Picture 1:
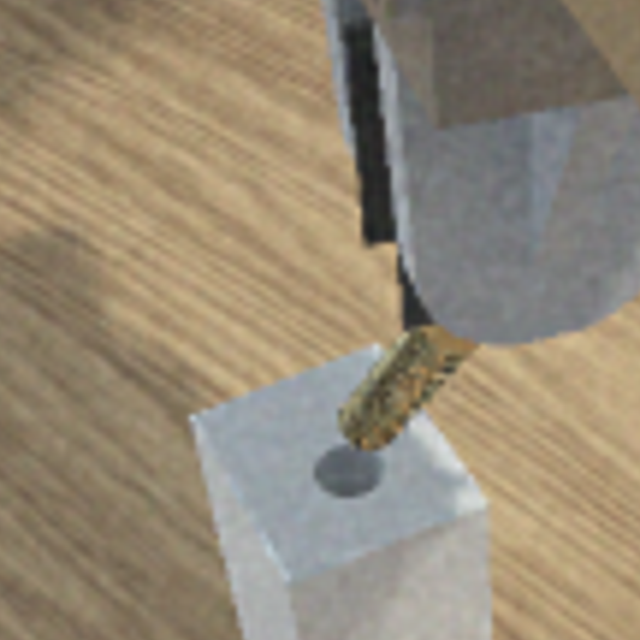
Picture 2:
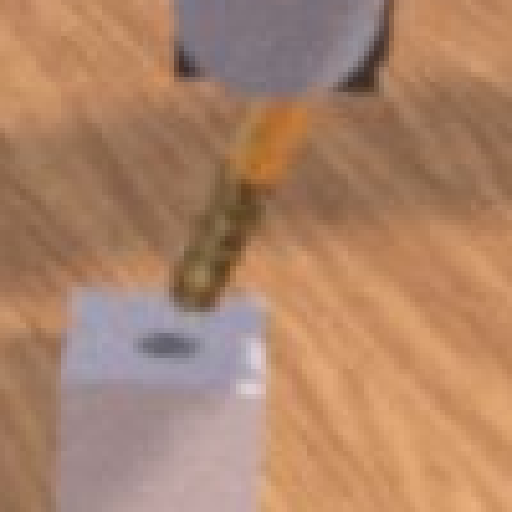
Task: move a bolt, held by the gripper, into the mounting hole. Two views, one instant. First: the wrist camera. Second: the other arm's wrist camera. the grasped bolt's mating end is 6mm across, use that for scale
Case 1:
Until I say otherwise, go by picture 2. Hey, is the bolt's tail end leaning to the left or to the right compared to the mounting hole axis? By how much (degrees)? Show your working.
Tip at (190, 296)
20 mm back along its center line: (254, 165)
If it were straight, that would be at (201, 115)
The difference has a component of 54.9 px to the right
At about 9.96 px/mm, that's 54.9 / 9.96 = 5.5 mm
Its tail end leans asin(5.5 / 20) = 16° that way, so its tip points to the left
Answer: Right, 16°
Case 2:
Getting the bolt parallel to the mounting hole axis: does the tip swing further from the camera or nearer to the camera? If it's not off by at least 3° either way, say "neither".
Nearer
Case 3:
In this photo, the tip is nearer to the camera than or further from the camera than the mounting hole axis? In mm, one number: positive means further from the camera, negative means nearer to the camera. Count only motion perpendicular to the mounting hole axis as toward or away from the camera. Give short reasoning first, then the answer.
Picture 2: tip at (190, 296), mounting hole at (169, 346)
Picture 1: tip at (365, 426), mounting hole at (349, 470)
Let g be the gap along the axis, d the offset away from picture 2's camera, and s the offset to the right in picture 2
s ≈ 1.9 mm
In picture 2 it looks 5.4 mm out along the axis: 0.92 g + 0.4 d = 5.4
In picture 1 it looks 4.1 mm out along the axis: 0.65 g + 0.71 d + 0.25 s = 4.1
Solving: g = 6.1 mm, d = -0.4 mm
Answer: -0.4
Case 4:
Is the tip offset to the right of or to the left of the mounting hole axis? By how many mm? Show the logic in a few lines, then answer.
Tip at (190, 296), mounting hole at (169, 346)
Gap along the axis ≈ 6.1 mm
Pushed straight in, it lands at (187, 349)
Its miss has a component of 18.3 px to the right
Scale that way ≈ 9.42 px/mm
Offset = 18.3 / 9.42 = 1.9 mm
Answer: Right, 1.9 mm
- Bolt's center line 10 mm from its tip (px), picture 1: (405, 378)
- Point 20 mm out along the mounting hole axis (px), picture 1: (332, 327)
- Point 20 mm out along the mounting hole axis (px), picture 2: (179, 169)
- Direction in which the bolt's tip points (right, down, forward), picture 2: [-0.23, 0.62, 0.75]
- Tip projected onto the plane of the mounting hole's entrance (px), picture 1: (369, 467)
